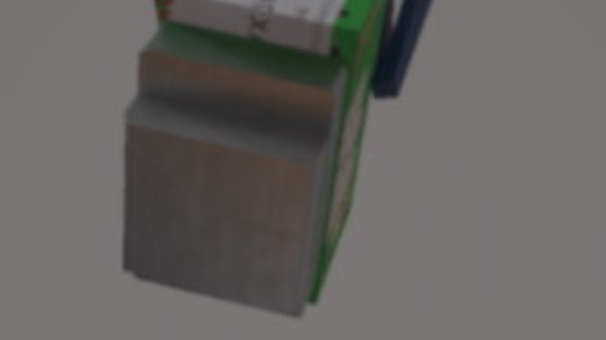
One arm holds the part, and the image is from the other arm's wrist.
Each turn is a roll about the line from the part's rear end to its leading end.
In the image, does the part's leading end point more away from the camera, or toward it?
Toward

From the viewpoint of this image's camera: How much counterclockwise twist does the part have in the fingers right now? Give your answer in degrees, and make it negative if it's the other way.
-14
